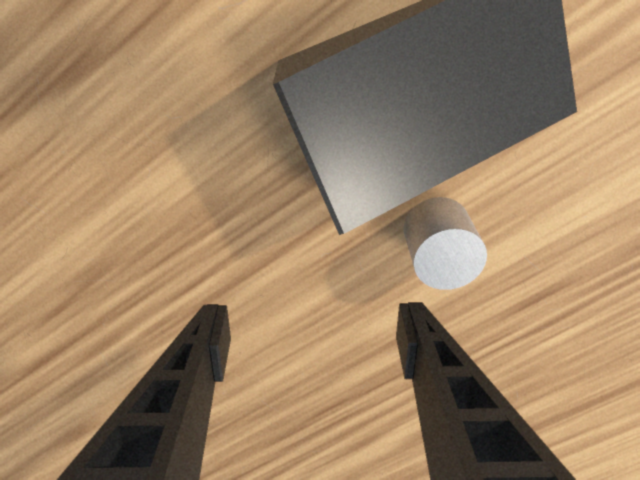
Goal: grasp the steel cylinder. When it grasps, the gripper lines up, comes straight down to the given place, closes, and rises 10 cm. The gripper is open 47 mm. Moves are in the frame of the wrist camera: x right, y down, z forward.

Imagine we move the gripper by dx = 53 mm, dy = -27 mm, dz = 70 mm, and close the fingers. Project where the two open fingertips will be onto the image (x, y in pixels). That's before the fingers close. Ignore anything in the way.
(386, 230) and (498, 229)

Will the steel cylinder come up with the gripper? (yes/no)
yes
